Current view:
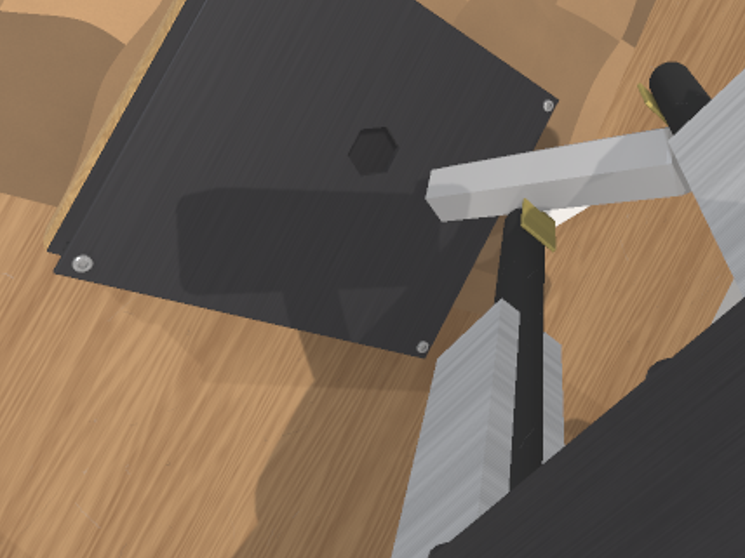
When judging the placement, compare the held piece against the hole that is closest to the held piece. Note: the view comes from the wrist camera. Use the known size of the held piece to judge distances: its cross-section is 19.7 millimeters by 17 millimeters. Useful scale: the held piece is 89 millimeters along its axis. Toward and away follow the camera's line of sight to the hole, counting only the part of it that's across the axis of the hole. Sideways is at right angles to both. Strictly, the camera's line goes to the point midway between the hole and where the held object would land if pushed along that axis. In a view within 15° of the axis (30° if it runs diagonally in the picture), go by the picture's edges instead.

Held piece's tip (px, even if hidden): (445, 193)
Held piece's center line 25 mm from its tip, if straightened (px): (488, 219)
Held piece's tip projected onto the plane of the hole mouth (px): (372, 149)
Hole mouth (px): (374, 151)
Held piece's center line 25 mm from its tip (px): (501, 185)
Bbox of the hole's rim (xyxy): [349, 126, 398, 175]
